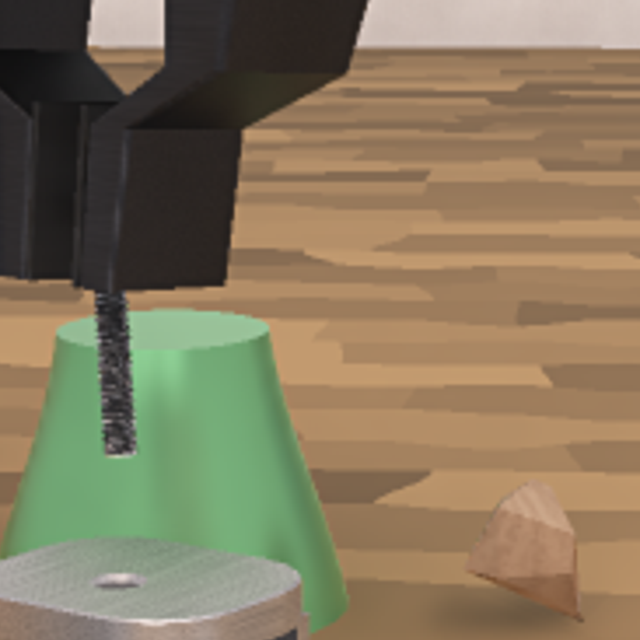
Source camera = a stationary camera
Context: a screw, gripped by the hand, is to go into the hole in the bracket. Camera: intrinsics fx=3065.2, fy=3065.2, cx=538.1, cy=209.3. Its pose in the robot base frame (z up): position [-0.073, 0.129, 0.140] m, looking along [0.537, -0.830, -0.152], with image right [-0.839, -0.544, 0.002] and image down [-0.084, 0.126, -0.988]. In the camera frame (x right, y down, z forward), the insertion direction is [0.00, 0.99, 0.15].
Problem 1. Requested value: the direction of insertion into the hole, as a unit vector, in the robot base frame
[0.00, 0.00, -1.00]

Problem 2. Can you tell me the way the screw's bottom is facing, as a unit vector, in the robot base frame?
[-0.08, 0.02, -1.00]

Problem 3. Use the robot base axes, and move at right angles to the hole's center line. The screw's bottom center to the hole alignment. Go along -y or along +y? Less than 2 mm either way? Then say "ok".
ok

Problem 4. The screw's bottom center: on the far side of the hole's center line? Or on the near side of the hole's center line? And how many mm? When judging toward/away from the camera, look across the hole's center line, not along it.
0 mm

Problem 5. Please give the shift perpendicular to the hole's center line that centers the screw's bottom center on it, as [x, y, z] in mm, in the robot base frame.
[0.3, 0.7, 0.0]

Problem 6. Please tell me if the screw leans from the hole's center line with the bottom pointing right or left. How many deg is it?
right, 3°
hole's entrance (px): [118, 581]
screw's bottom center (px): [120, 454]
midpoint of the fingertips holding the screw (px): [111, 280]
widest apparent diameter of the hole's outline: 45 px
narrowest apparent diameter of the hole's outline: 12 px
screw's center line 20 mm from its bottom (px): [111, 312]
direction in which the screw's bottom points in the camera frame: [0.05, 0.99, 0.09]
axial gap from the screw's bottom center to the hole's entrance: 18 mm
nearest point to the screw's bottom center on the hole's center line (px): [115, 454]
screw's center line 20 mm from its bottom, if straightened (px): [118, 313]
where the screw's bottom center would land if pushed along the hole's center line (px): [123, 580]
